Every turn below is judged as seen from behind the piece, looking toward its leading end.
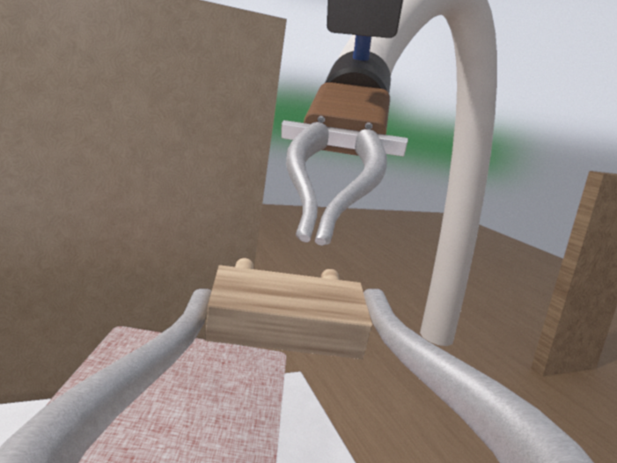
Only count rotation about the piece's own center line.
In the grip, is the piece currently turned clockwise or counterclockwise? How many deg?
8 deg clockwise
